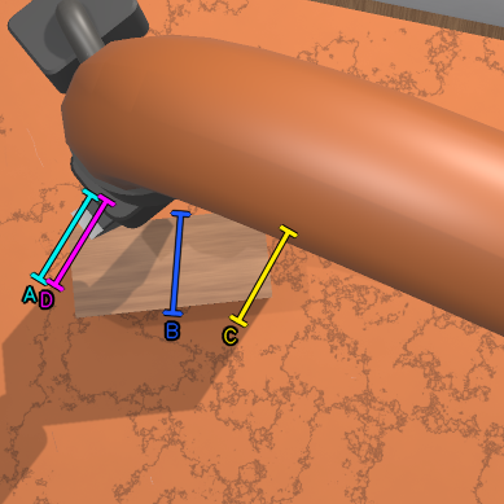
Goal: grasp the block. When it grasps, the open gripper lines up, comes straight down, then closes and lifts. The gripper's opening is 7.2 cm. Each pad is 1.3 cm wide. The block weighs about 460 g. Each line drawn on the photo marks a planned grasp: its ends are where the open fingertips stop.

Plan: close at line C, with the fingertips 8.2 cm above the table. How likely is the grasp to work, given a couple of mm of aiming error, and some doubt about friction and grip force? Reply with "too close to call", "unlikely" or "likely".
unlikely
